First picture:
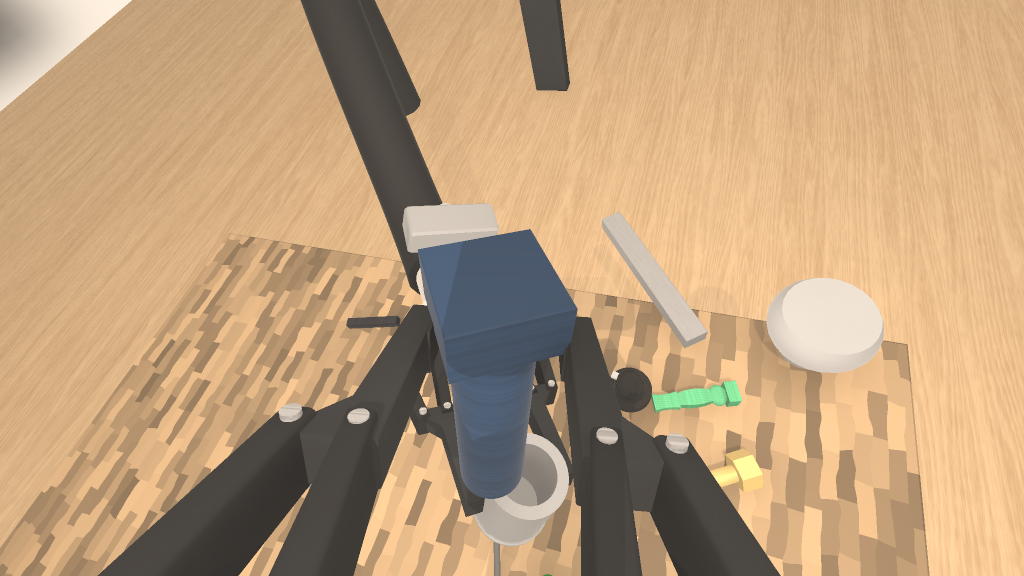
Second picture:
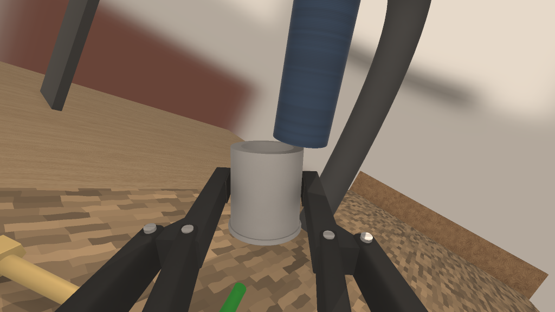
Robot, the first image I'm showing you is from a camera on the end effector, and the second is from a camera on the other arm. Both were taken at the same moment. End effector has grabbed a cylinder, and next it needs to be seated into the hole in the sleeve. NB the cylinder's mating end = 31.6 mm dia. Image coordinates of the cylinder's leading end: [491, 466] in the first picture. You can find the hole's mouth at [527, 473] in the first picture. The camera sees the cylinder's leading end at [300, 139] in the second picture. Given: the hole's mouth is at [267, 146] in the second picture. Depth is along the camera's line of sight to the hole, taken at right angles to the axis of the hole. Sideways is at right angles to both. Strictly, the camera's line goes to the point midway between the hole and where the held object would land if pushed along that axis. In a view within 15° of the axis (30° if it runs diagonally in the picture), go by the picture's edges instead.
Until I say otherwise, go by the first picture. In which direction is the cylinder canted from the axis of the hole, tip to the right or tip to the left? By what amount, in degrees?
9.2 degrees right
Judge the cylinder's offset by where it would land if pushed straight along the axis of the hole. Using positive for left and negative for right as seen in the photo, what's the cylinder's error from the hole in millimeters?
+17.9 mm
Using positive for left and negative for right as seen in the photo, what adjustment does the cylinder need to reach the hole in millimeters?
-17.9 mm
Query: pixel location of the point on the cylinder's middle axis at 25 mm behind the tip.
[491, 443]
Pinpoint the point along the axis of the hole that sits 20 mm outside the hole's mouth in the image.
[536, 459]
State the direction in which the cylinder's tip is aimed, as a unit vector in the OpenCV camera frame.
[-0.03, 0.71, 0.70]
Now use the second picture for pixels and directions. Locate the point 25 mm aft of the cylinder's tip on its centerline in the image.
[308, 95]
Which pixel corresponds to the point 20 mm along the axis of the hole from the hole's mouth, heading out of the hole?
[268, 113]
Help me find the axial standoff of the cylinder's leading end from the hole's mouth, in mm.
6.2
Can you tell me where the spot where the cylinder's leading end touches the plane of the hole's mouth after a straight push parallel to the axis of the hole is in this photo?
[299, 149]
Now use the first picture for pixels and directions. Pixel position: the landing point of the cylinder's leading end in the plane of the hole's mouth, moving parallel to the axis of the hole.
[490, 470]
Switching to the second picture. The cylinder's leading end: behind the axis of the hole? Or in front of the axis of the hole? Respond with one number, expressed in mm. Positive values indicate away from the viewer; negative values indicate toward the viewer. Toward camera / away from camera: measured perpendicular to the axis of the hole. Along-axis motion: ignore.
-6.1
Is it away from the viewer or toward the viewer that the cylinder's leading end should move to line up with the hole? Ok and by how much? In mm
6.1 mm away
